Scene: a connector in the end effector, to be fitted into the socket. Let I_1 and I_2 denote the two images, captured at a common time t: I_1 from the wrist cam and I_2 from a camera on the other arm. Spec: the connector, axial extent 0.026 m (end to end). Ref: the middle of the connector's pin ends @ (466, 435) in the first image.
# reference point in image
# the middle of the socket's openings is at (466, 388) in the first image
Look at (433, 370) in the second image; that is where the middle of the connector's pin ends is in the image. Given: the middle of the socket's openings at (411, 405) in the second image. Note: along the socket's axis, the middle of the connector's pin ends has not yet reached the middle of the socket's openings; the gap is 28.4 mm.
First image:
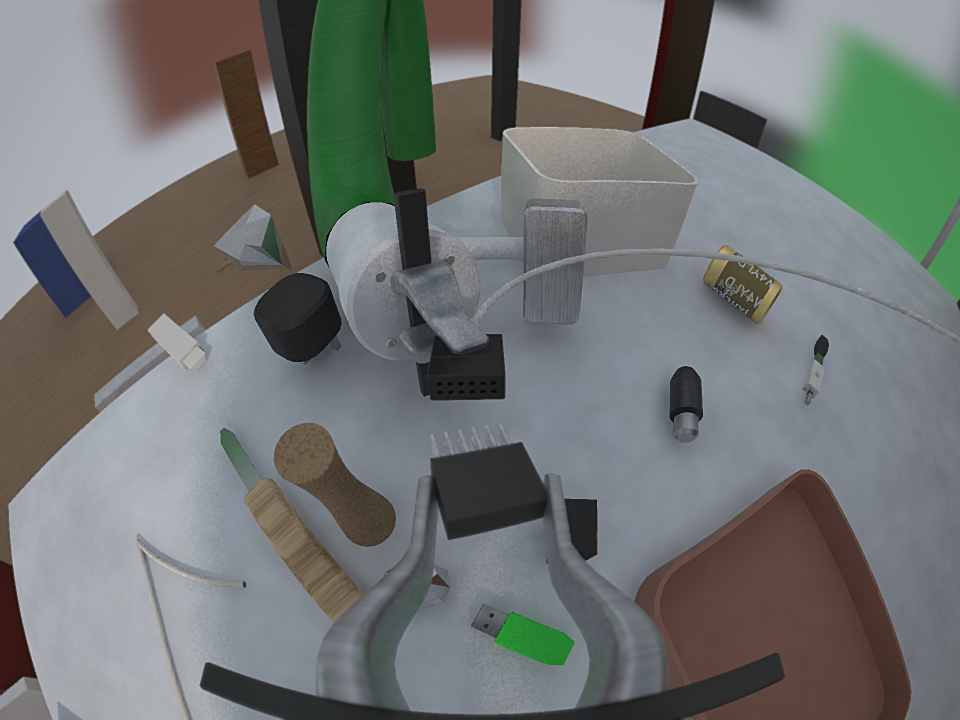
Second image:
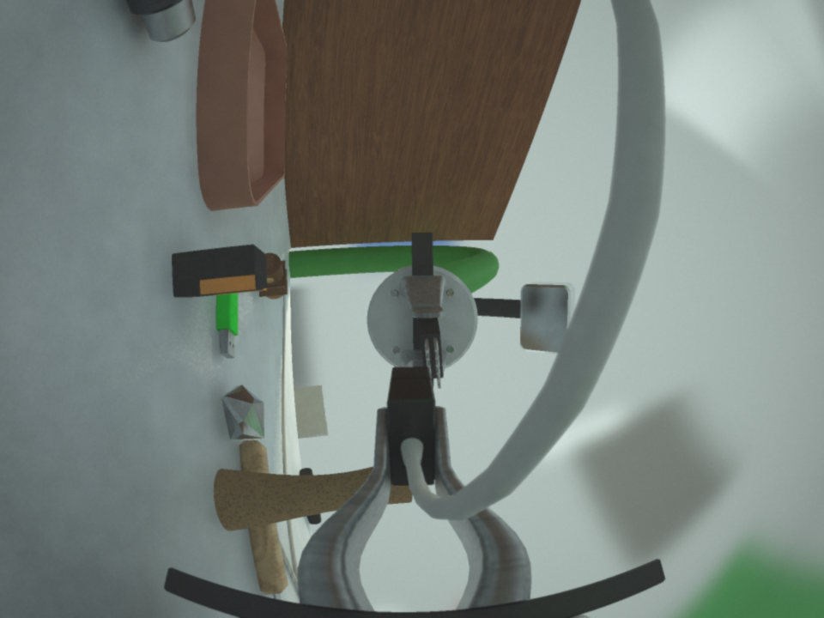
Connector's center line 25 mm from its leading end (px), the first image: (497, 516)
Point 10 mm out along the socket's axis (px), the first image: (465, 409)
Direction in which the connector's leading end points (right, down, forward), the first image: [-0.29, -0.56, 0.78]
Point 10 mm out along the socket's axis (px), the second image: (411, 392)
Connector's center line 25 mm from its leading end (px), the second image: (429, 337)
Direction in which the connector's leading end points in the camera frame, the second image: [0.01, 0.42, -0.91]
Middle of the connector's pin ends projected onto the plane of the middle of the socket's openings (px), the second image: (440, 400)
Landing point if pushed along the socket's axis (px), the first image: (469, 366)
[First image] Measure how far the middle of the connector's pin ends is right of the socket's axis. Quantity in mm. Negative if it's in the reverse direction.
0
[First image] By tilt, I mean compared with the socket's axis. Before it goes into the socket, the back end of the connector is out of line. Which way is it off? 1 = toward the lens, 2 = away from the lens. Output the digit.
1
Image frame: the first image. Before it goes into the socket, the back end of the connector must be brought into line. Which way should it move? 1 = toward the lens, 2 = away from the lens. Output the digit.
2
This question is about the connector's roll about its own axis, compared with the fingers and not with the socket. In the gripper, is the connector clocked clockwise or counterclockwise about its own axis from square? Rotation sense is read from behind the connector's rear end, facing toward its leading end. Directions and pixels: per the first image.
Clockwise
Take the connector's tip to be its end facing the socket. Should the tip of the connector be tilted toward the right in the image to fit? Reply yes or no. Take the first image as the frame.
yes
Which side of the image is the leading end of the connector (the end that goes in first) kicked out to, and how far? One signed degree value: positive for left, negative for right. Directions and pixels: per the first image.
17°
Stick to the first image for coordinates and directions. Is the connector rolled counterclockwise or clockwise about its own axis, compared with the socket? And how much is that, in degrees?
Clockwise, 5°
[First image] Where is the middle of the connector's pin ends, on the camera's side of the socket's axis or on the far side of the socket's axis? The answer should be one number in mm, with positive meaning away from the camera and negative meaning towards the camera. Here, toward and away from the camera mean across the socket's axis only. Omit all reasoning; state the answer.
-9
